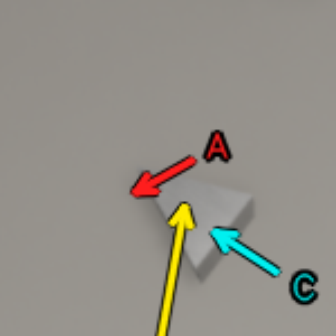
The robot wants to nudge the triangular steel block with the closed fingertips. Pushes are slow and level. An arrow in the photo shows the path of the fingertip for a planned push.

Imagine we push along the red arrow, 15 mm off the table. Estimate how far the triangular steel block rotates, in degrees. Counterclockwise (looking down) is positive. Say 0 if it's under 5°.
22
